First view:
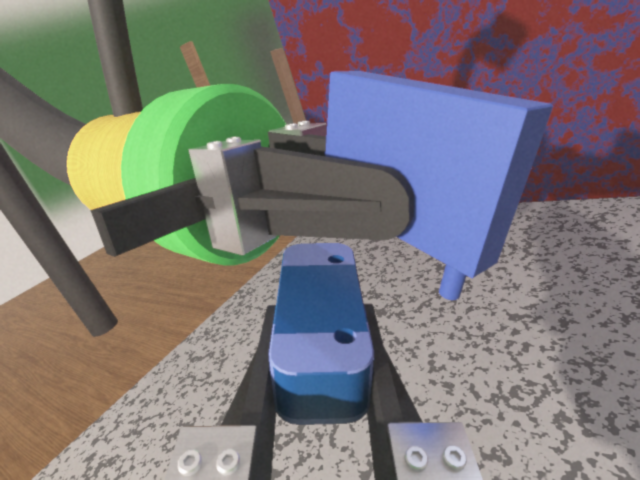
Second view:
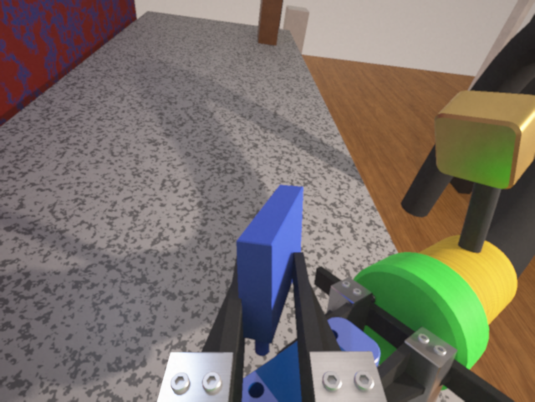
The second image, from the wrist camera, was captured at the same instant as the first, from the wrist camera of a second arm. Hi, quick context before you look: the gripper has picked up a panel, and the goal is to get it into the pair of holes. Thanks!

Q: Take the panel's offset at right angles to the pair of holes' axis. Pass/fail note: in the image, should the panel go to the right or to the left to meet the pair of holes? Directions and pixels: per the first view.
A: To the left

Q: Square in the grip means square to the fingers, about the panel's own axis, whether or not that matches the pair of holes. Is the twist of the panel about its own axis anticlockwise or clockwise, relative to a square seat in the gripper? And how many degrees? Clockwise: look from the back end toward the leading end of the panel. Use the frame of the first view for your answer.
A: 16 degrees clockwise

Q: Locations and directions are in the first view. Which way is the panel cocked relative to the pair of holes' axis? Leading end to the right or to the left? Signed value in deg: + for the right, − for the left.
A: -4

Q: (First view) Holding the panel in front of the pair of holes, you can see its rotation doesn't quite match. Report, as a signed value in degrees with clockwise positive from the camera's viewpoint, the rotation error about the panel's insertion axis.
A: -37 degrees

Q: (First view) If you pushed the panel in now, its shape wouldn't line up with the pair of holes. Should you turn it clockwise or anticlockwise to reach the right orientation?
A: Turn it clockwise.

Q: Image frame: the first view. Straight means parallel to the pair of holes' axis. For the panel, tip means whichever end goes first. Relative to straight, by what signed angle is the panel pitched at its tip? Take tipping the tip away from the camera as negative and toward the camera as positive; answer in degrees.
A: -2°

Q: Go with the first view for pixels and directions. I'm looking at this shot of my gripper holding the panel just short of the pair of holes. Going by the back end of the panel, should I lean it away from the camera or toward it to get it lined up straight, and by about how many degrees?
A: Away from the camera, 2°

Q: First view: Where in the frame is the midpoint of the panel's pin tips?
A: (391,259)

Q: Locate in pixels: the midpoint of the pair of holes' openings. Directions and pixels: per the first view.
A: (339,291)

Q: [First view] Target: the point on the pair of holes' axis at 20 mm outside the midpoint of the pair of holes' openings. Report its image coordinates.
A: (340,240)

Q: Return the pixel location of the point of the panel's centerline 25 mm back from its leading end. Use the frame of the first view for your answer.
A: (404,188)

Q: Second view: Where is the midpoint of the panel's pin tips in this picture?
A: (275,313)

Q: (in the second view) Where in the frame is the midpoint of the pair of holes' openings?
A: (297,359)

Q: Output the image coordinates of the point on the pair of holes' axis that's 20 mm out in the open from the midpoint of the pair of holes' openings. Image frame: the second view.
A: (298,327)

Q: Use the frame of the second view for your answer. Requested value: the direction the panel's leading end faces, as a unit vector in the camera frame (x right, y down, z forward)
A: [0.00, 0.93, 0.36]

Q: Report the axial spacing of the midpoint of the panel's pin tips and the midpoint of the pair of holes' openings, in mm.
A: 13.0

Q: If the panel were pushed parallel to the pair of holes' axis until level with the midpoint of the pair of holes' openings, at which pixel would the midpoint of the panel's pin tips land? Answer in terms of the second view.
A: (275,333)

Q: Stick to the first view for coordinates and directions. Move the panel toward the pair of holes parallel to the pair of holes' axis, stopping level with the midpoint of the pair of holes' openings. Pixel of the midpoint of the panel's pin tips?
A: (388,292)
